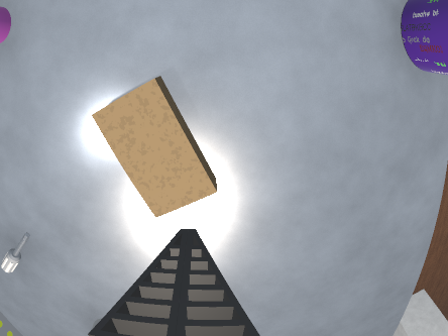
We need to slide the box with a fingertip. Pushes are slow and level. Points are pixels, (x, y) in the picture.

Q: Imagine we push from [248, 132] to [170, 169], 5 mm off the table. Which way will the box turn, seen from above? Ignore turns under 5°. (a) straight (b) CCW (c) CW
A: c
